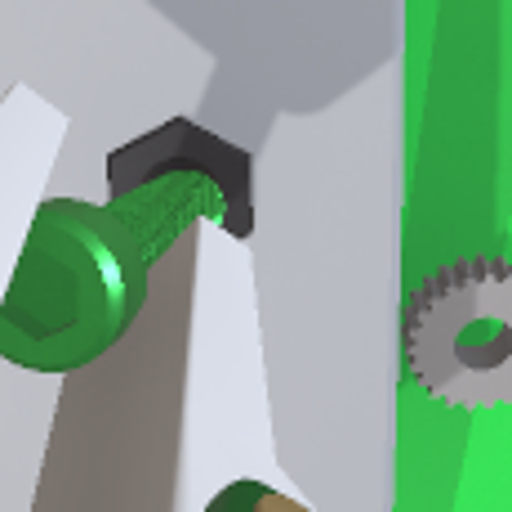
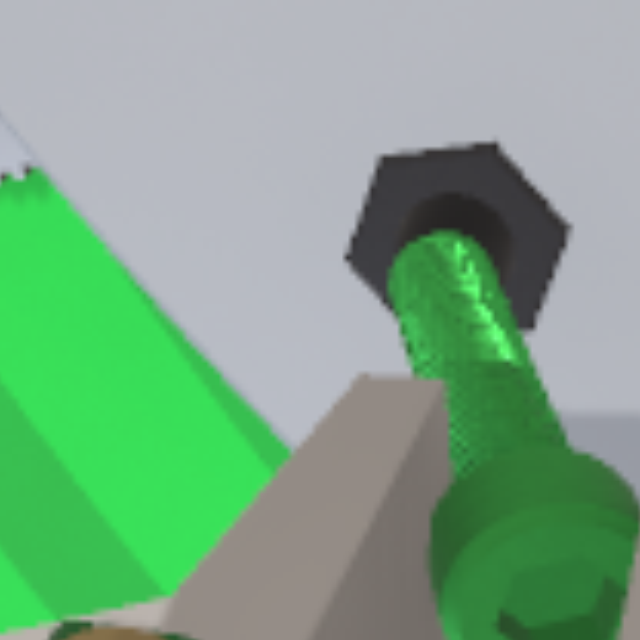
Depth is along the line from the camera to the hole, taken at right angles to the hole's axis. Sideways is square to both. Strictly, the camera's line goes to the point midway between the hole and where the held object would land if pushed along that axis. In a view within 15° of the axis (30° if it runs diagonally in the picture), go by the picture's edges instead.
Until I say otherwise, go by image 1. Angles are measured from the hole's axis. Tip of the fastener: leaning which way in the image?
Right

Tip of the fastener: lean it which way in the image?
Left

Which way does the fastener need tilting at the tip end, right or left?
Left

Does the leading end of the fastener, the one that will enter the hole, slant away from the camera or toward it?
away

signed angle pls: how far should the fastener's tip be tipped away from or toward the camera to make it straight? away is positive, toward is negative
-9°

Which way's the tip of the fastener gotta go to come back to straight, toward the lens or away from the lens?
Toward

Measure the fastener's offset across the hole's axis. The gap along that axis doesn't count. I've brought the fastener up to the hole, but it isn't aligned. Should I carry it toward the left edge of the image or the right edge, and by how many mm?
The left edge, 1 mm
